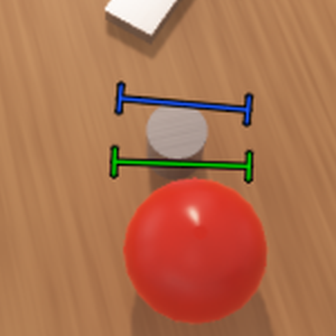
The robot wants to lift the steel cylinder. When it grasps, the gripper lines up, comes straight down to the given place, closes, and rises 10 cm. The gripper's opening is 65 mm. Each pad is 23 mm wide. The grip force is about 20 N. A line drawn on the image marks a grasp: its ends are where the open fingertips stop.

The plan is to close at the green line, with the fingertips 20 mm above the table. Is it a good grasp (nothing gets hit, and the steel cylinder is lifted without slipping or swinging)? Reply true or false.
true
